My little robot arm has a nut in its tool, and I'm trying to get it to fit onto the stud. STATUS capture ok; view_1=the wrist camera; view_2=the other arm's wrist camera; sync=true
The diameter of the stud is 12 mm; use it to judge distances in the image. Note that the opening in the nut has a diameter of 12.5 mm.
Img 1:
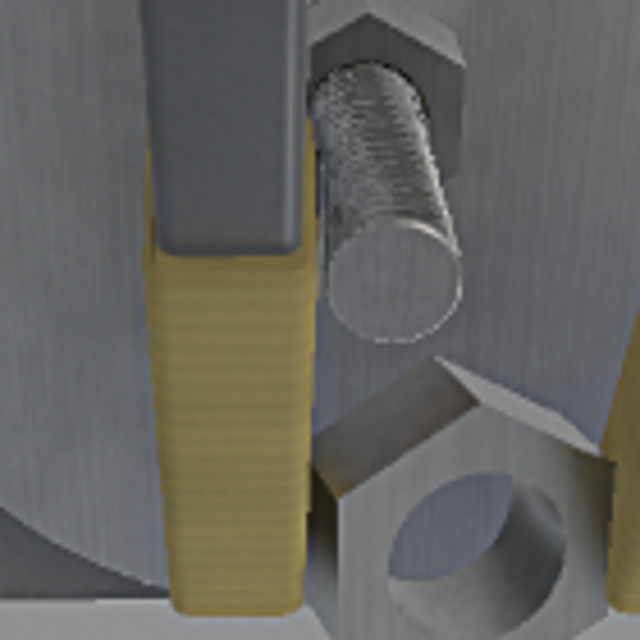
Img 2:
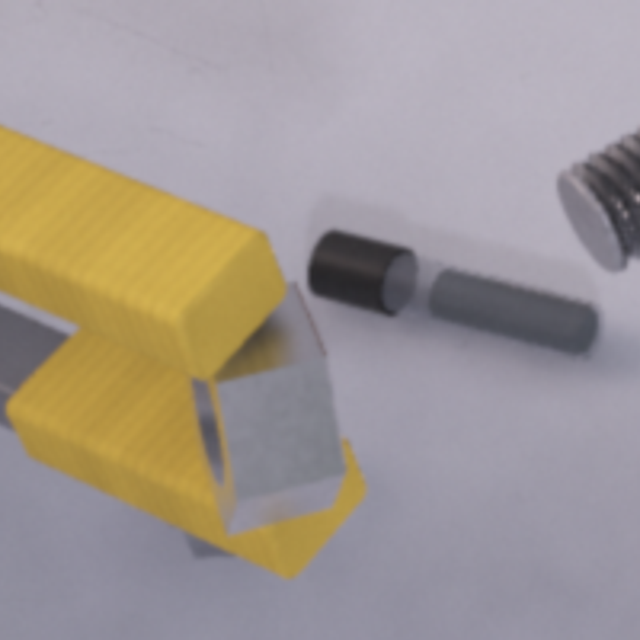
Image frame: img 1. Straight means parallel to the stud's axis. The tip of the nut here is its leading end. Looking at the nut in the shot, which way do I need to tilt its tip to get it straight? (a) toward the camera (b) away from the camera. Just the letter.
a
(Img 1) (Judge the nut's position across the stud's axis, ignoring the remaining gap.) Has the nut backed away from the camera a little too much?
Yes
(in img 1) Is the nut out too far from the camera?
Yes
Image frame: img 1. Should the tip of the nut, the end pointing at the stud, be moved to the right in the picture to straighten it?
Yes
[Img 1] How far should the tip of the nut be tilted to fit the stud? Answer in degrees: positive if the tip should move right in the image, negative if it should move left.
+14°
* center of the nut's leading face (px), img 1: (429,501)
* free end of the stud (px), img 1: (394,284)
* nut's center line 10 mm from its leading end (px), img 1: (476,558)
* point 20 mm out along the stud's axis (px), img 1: (417,408)
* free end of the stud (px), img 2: (585,224)
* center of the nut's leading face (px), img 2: (315,393)
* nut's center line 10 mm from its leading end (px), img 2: (209,420)
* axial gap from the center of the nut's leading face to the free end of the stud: 30.7 mm
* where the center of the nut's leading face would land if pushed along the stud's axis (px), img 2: (592,232)
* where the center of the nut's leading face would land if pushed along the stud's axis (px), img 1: (392,298)
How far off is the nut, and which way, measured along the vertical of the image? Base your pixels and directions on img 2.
1.0 mm toward the bottom
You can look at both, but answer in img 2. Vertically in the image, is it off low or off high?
Low
